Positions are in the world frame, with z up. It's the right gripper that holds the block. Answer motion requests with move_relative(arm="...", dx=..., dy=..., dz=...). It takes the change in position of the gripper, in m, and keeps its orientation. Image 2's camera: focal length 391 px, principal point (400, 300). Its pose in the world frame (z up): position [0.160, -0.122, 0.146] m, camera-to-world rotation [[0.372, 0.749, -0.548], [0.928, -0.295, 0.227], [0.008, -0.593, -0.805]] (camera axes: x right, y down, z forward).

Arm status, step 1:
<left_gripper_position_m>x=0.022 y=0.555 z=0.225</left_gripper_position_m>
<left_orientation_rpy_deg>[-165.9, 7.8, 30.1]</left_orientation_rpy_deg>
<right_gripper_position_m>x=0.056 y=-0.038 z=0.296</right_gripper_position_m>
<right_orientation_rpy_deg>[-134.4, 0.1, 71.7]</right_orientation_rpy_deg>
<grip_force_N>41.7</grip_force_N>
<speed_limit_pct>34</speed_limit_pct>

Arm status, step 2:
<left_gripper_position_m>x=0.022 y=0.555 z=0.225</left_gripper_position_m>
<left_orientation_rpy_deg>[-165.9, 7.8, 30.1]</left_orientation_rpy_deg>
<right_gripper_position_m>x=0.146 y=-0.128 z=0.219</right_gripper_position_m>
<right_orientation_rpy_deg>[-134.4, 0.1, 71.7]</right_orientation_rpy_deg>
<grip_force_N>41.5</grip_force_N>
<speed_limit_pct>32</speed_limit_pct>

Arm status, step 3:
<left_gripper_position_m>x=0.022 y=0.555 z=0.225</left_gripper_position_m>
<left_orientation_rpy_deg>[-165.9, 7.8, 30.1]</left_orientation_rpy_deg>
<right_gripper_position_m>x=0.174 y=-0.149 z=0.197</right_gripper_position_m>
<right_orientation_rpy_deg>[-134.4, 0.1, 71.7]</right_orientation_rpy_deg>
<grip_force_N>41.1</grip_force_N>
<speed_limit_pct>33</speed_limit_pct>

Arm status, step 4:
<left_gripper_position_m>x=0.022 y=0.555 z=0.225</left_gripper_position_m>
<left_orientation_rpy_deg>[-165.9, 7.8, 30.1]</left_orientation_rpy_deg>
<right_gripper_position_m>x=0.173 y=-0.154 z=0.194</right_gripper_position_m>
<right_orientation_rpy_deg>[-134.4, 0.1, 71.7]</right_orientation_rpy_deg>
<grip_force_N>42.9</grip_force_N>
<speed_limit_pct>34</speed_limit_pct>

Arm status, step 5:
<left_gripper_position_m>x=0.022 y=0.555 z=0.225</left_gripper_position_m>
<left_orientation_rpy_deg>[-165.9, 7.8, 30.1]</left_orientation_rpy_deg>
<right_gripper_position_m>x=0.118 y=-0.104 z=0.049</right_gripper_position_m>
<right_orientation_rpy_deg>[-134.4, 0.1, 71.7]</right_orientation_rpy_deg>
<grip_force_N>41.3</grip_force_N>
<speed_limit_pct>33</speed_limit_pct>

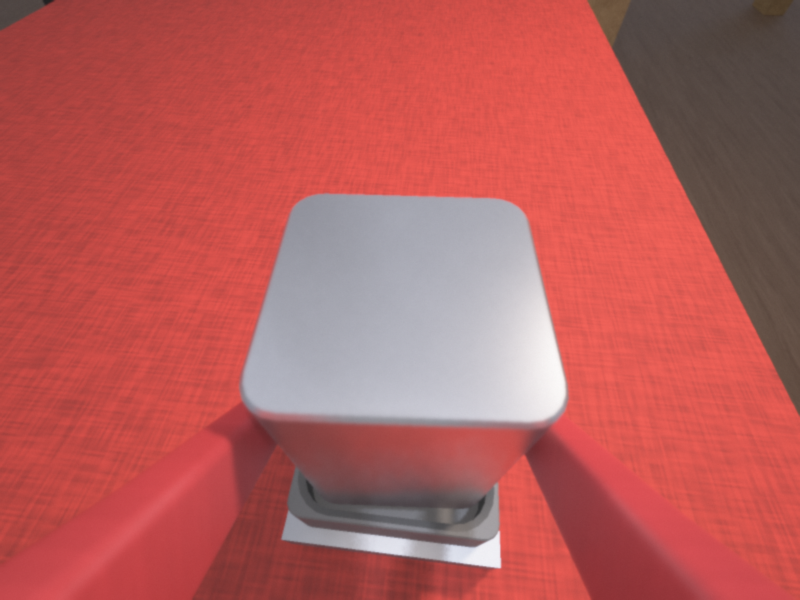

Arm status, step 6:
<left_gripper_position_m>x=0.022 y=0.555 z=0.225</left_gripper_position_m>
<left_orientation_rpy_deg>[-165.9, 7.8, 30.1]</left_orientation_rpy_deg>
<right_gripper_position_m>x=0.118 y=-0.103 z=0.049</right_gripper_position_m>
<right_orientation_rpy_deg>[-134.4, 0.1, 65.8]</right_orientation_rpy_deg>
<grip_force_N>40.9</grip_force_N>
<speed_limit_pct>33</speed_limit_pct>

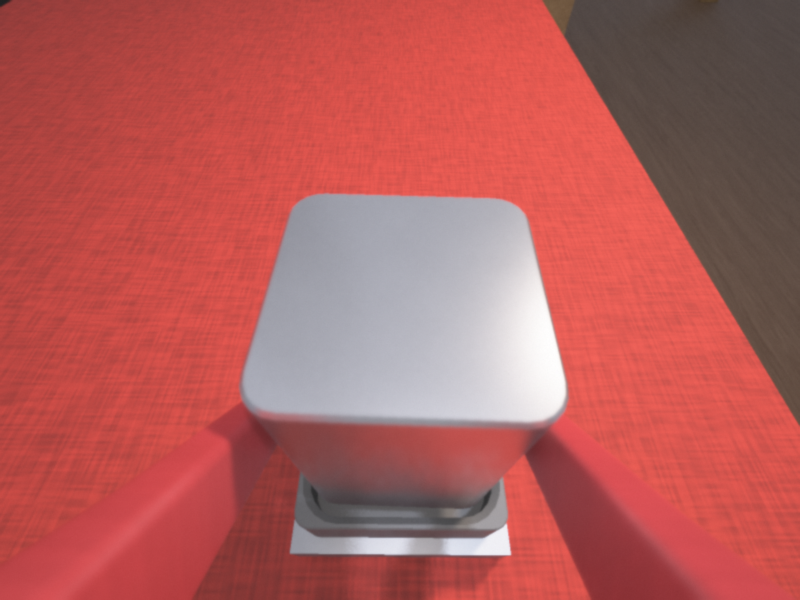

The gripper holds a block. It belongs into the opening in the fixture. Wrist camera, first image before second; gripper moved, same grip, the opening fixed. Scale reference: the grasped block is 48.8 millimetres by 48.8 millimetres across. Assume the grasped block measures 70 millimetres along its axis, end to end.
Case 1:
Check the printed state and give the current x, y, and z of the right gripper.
x=0.118 y=-0.103 z=0.049
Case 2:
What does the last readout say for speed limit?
33%
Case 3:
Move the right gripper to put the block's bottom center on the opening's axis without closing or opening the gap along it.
move_relative(arm="right", dx=0.000, dy=0.000, dz=0.000)
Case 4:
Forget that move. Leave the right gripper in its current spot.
move_relative(arm="right", dx=0.000, dy=0.000, dz=0.000)
